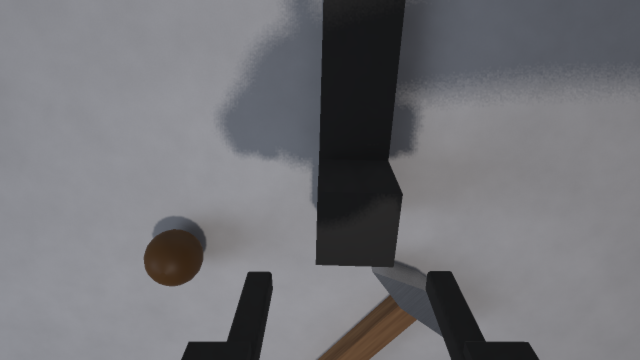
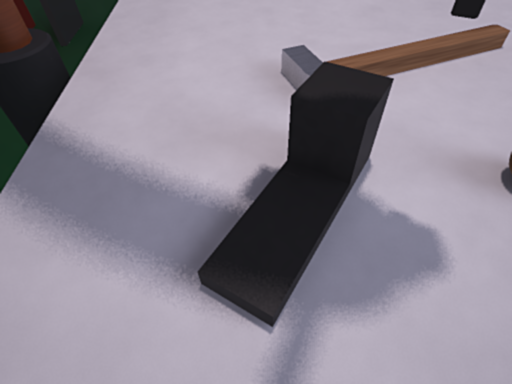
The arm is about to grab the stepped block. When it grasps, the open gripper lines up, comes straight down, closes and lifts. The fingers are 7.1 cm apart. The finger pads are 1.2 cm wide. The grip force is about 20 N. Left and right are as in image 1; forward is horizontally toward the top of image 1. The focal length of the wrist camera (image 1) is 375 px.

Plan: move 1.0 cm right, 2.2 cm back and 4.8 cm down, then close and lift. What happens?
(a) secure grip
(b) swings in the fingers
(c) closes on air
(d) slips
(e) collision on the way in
c
